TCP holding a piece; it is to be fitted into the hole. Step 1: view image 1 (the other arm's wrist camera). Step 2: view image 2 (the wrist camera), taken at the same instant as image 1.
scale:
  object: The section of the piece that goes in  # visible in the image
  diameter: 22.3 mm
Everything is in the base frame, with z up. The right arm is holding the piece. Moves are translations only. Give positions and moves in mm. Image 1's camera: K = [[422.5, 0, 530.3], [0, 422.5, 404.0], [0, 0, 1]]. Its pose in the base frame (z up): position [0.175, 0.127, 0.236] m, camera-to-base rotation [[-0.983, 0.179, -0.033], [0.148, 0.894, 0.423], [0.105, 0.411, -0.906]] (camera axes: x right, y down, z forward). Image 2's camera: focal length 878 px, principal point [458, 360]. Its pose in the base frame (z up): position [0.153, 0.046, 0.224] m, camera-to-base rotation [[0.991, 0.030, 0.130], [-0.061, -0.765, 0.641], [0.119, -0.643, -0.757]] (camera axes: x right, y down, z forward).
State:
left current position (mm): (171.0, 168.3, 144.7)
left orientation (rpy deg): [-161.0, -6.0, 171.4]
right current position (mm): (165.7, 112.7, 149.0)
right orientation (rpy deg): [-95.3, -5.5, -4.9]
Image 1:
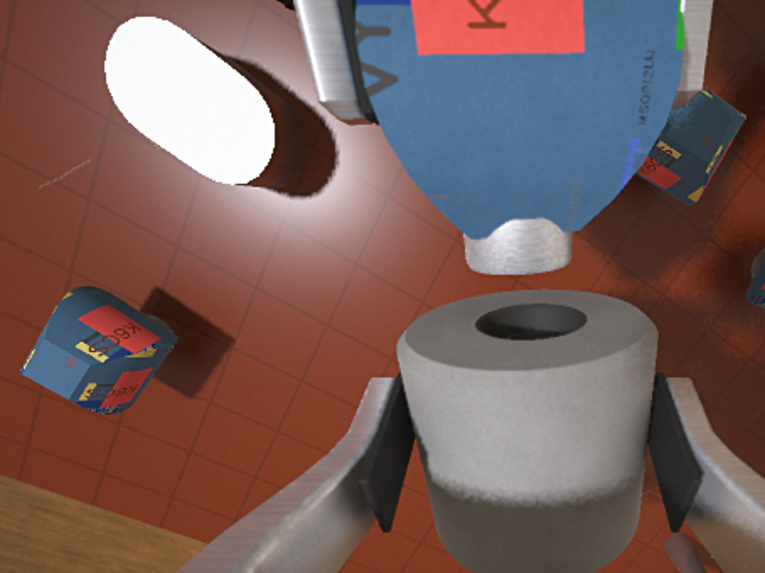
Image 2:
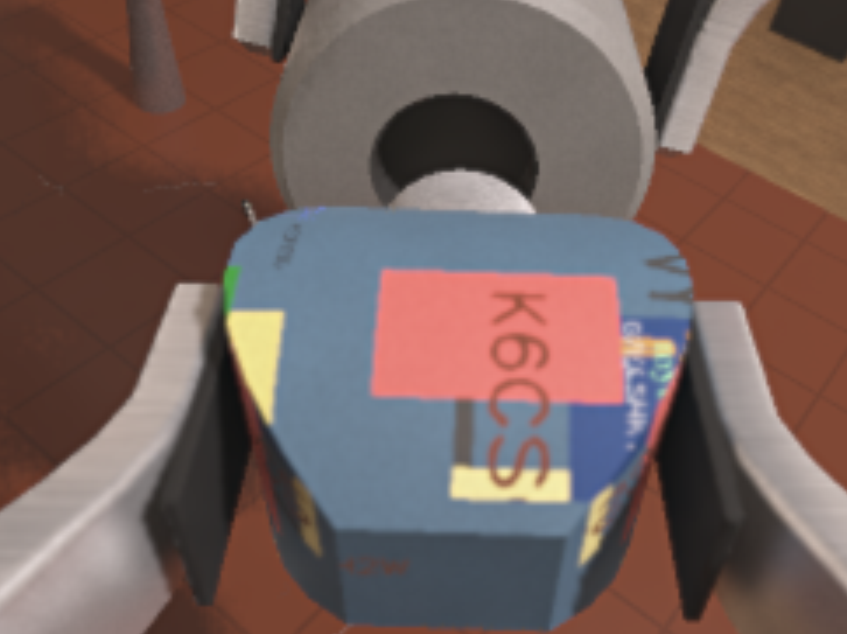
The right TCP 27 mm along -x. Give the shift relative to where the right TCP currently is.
(-27.0, 0.0, 0.0)
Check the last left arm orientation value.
[-161.0, -6.0, 171.4]
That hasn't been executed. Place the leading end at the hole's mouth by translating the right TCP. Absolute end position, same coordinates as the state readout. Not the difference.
(165.2, 124.7, 150.8)
